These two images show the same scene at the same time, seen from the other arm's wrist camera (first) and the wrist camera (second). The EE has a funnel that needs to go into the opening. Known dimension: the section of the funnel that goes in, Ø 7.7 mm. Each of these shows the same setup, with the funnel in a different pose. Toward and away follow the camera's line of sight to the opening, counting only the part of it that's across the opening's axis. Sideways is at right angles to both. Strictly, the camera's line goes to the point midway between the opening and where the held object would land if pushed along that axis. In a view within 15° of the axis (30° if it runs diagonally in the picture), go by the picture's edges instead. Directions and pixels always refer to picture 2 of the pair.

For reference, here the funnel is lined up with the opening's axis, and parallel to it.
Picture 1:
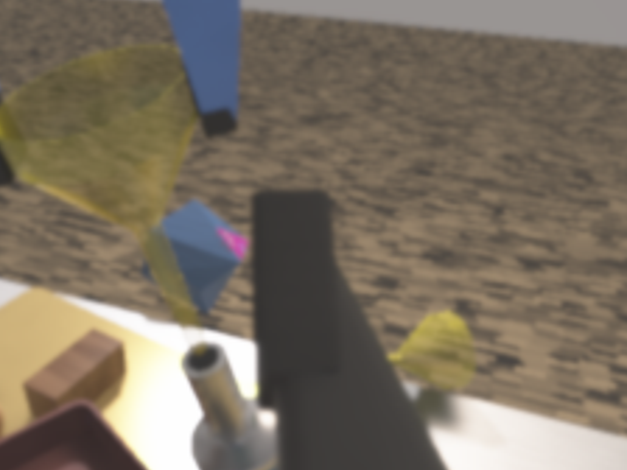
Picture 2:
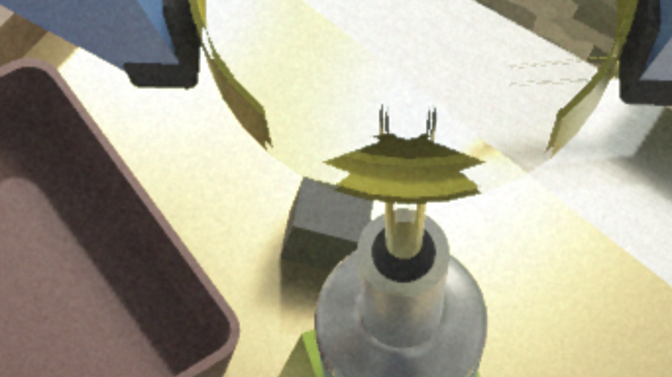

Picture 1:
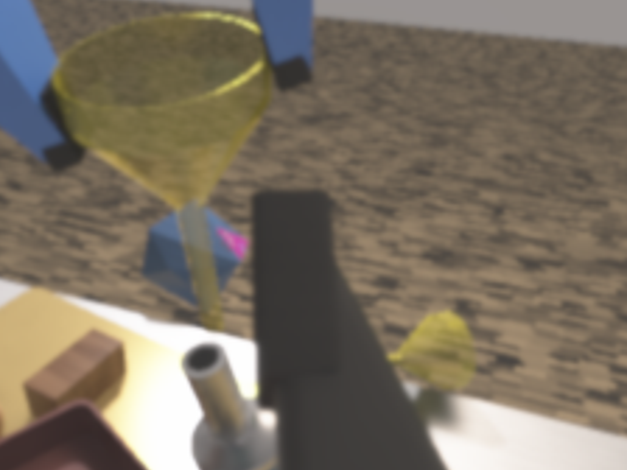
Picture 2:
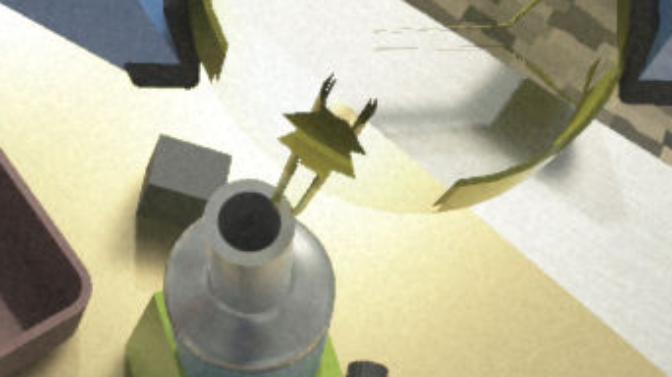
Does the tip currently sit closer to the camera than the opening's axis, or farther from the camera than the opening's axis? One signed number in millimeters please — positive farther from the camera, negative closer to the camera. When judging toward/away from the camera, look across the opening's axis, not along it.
0.7
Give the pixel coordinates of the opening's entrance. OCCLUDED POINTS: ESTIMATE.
(249, 221)
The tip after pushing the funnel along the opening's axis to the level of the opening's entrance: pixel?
(287, 219)

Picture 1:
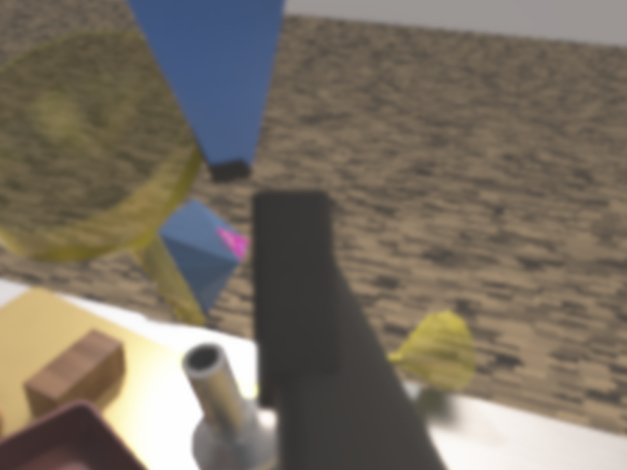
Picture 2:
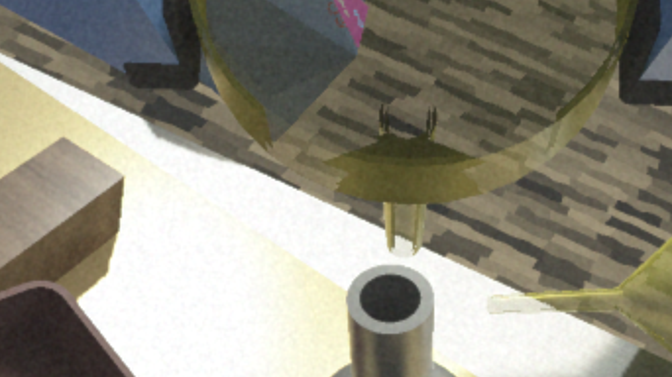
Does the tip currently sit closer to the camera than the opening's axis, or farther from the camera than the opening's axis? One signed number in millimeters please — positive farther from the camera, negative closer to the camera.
-1.9
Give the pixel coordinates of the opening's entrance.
(390, 298)
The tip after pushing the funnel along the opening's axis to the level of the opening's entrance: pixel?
(404, 306)

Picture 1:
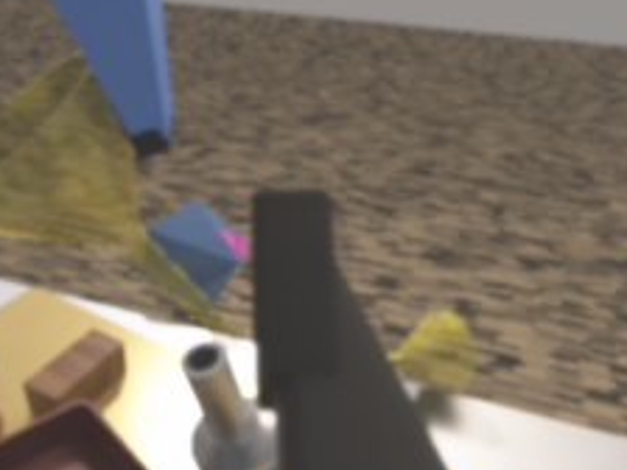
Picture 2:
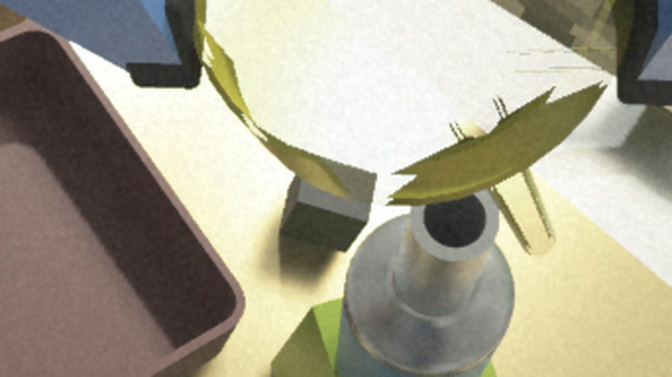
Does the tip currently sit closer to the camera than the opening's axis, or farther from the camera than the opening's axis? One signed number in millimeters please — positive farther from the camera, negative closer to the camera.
-1.9
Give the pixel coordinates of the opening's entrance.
(454, 217)
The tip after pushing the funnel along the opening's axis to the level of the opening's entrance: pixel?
(526, 259)

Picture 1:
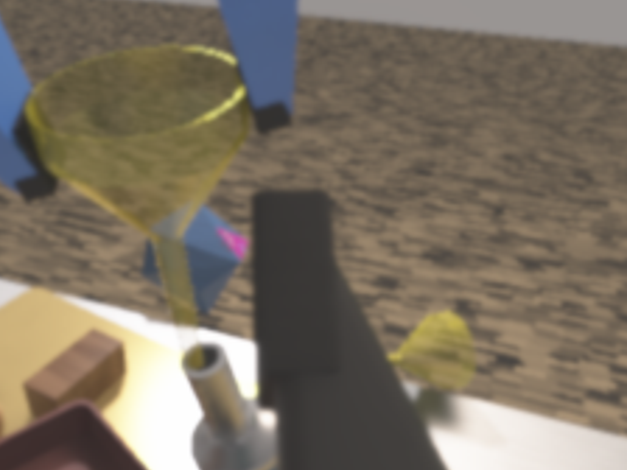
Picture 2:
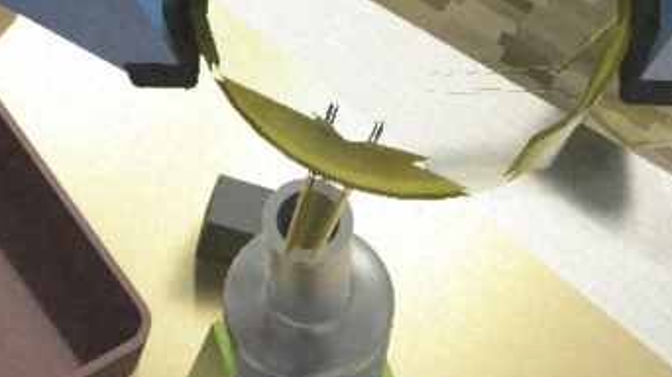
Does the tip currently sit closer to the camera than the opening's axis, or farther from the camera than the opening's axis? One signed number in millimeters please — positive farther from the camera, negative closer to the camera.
-8.9
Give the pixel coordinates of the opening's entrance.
(308, 219)
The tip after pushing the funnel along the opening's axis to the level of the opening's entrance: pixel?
(302, 267)

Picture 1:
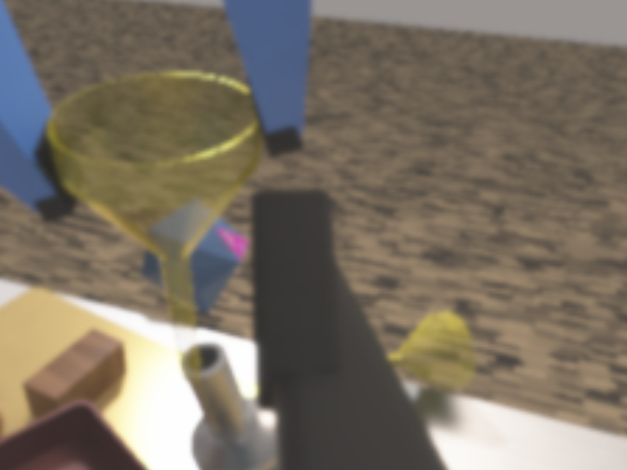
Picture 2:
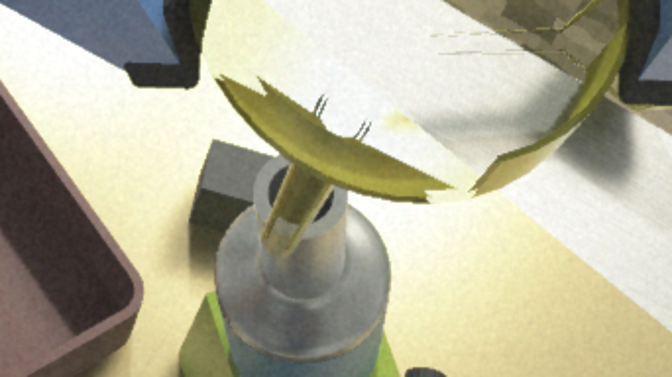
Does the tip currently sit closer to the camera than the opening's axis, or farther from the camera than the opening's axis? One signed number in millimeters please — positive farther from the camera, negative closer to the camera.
-8.5
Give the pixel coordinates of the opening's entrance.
(300, 193)
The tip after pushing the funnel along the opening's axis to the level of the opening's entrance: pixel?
(279, 242)
